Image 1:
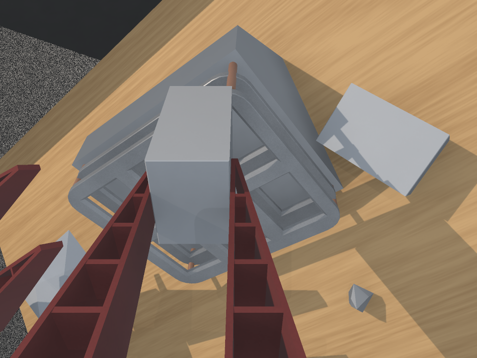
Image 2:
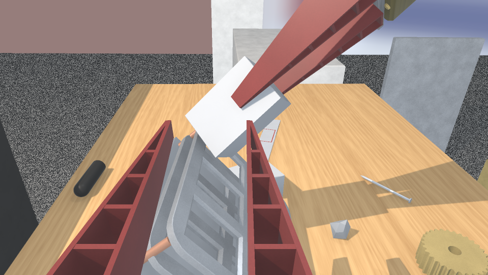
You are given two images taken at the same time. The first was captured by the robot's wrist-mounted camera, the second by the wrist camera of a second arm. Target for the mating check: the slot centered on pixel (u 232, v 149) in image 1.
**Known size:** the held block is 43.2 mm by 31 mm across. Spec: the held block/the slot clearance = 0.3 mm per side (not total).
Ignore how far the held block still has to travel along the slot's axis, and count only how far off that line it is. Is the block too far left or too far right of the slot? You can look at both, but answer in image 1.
left

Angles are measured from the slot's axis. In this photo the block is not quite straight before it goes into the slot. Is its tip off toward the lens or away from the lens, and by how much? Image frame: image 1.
Away from the lens, 6°

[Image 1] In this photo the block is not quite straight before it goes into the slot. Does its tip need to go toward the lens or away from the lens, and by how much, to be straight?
Toward the lens, 6°

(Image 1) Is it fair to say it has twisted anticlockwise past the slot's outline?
No

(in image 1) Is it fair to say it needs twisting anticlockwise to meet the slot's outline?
Yes

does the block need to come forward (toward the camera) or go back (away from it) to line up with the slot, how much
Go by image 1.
back, 17.0 mm
